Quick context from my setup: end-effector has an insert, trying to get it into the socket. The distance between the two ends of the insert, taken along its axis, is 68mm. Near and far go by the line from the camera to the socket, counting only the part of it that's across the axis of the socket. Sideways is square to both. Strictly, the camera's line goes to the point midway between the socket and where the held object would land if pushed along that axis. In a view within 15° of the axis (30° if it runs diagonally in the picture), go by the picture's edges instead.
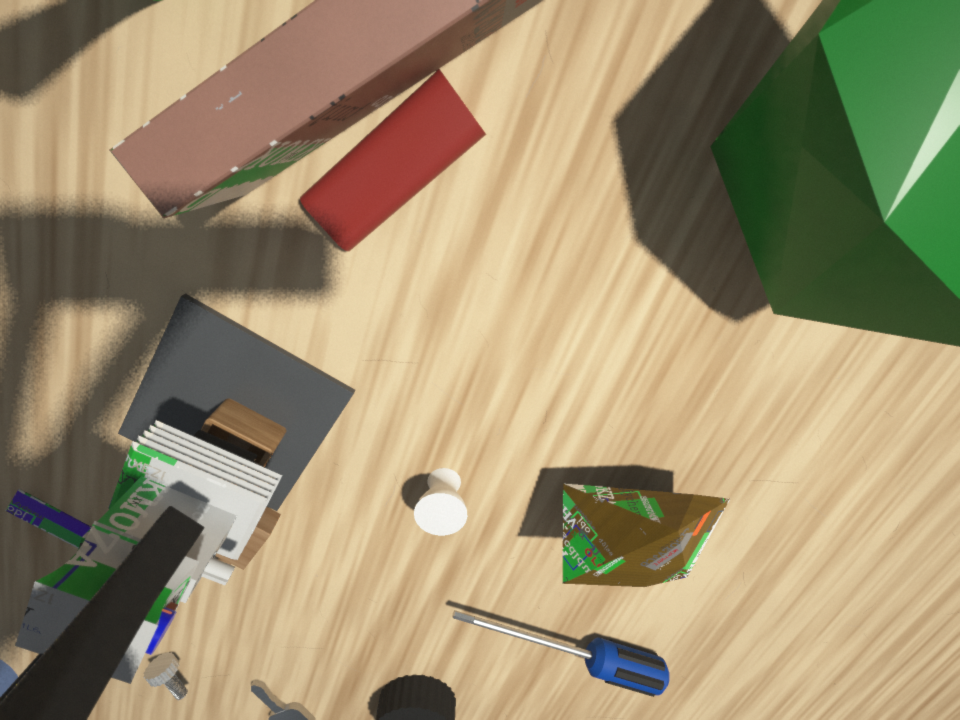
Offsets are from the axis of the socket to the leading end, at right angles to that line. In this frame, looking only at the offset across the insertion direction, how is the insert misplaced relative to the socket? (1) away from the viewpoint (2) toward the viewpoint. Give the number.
2
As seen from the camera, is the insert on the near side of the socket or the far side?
near
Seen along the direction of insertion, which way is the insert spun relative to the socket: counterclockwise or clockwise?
It's spun counterclockwise.
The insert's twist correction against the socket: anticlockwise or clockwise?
The twist correction is clockwise.
